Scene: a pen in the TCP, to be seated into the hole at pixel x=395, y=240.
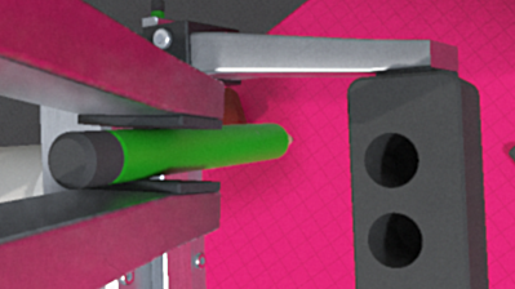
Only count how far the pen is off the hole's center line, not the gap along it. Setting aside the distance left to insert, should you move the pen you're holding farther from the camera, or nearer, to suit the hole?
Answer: Nearer
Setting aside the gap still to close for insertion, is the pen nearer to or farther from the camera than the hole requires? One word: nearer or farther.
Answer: farther
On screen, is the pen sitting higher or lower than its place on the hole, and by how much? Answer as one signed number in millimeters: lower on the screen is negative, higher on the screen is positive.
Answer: +28 mm
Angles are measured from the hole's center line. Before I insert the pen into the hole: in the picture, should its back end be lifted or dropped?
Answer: Lifted
